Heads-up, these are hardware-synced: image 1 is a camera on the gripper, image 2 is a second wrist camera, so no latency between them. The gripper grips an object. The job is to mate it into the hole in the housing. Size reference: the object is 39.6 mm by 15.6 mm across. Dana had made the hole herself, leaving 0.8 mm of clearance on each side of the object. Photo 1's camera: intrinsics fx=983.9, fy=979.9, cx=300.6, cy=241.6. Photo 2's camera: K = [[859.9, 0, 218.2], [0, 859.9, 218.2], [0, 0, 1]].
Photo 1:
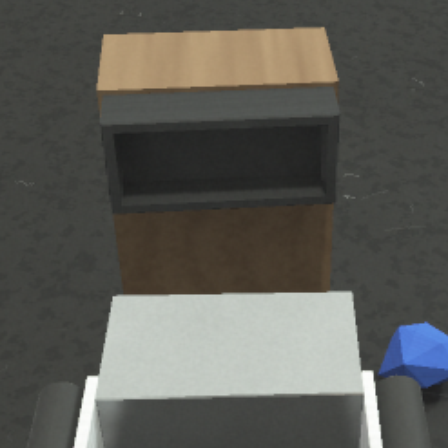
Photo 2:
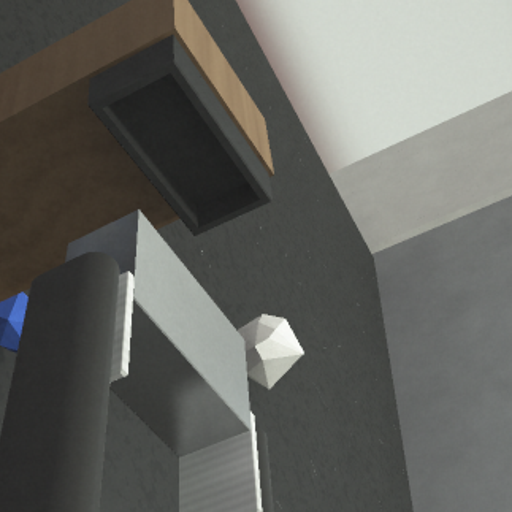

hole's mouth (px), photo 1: (223, 166)
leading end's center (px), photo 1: (234, 327)
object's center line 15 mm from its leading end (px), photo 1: (232, 391)
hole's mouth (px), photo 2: (185, 156)
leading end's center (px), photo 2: (160, 293)
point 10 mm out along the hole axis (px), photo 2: (186, 184)
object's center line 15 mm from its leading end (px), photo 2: (159, 349)
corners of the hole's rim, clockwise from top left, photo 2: (102, 108), (170, 72), (260, 199), (198, 228)
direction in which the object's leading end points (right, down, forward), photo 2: [-0.03, -0.62, 0.79]
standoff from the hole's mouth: 39 mm
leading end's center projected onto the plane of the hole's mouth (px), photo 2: (159, 170)
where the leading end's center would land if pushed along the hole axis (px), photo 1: (225, 195)

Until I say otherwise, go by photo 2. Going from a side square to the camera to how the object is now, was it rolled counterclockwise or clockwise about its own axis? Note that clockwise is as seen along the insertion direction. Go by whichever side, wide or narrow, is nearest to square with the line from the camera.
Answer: counterclockwise

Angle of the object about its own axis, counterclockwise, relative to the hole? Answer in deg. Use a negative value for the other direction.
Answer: 0.4

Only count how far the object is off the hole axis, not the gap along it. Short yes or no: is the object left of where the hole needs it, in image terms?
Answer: Yes

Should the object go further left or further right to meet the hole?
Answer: right

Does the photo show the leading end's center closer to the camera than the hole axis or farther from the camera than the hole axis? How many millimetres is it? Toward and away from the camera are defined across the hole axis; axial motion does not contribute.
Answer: 4 mm farther

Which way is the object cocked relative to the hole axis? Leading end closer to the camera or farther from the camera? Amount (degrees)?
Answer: 3.5° farther

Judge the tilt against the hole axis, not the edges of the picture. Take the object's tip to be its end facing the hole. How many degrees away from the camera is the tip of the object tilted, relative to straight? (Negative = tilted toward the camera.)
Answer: 3.5°

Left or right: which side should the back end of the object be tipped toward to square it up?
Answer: Right

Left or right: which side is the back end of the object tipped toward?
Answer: Left

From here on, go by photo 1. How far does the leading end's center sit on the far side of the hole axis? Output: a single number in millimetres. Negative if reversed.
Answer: 7
